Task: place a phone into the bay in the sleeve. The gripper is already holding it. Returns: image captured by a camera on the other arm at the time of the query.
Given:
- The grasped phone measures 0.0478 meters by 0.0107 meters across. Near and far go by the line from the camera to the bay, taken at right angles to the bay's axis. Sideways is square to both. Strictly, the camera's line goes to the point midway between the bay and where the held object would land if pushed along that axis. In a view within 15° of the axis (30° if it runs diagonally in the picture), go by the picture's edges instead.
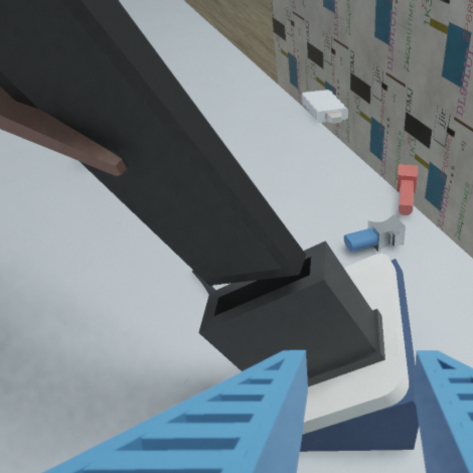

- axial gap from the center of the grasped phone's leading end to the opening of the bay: 8.1 mm
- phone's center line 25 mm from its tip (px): (218, 229)
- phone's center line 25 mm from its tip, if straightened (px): (217, 225)
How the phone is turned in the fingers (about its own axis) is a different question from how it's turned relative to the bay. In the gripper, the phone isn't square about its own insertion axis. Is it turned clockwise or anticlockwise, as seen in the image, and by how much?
anticlockwise, 18°
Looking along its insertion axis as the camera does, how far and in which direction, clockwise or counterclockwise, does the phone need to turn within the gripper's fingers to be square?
It needs to turn 18° clockwise in the fingers.
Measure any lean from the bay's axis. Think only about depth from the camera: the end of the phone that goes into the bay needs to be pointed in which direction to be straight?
Toward the camera
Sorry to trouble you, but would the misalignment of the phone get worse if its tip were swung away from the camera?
Yes
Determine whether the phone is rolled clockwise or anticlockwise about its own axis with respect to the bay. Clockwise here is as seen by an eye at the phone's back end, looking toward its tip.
clockwise
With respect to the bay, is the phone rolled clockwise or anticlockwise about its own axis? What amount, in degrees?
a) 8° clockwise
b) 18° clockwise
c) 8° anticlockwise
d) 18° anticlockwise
b
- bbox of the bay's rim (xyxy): [213, 256, 311, 316]
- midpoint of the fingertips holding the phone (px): (142, 143)
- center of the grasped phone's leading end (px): (256, 271)
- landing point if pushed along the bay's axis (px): (267, 284)
